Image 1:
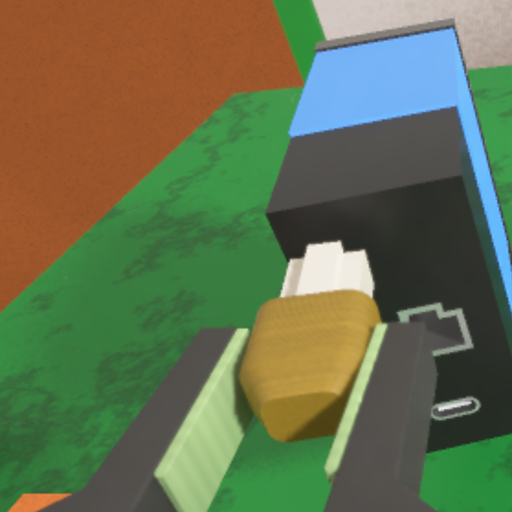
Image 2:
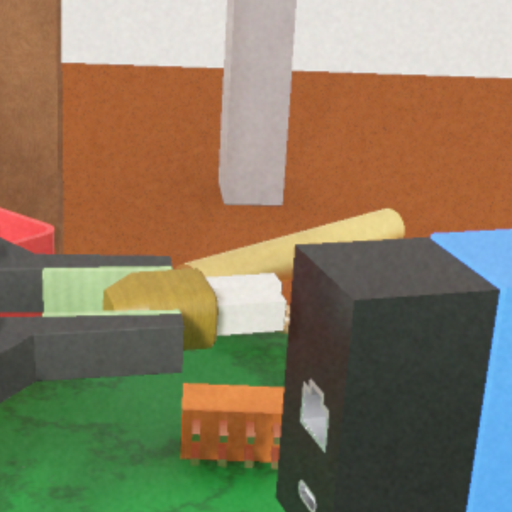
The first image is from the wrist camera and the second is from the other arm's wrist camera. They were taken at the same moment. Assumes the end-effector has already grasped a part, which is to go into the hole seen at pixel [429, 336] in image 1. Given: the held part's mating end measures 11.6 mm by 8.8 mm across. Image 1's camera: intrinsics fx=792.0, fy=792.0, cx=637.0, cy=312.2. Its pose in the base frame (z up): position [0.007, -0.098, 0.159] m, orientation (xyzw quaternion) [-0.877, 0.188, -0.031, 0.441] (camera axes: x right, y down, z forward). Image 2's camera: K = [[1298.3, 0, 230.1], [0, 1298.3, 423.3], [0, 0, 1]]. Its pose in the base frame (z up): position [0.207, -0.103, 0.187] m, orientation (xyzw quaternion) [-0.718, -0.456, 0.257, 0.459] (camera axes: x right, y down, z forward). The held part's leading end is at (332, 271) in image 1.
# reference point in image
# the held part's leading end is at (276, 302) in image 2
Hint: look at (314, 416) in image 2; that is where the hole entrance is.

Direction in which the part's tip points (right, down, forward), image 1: [-0.20, -0.58, 0.79]
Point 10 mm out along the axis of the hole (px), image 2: (268, 420)
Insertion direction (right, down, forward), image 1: [-0.20, -0.58, 0.79]
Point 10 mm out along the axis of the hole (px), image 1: (429, 370)

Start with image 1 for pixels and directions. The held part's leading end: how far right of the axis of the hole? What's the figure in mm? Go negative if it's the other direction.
-16.9

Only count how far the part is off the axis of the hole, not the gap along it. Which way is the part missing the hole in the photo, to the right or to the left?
It's missing it to the left.
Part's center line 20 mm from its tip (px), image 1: (319, 345)
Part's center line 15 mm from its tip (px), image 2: (206, 307)
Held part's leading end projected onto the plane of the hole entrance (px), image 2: (305, 300)

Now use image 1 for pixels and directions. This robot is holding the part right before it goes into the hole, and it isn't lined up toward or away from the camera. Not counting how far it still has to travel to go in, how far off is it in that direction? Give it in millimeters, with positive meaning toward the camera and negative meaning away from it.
+16.9 mm

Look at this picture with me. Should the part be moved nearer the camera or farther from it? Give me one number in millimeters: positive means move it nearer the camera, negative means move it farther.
-16.9 mm

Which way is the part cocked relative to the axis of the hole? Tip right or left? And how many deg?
0°
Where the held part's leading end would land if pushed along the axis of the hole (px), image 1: (336, 251)

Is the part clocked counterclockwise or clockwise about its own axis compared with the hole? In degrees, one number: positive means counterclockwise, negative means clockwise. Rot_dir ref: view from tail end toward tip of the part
-5

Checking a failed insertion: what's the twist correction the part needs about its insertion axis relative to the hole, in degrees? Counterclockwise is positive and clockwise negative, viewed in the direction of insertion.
5°

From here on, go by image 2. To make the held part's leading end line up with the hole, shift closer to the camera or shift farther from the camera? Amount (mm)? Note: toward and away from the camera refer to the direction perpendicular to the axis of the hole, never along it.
0.3 mm farther
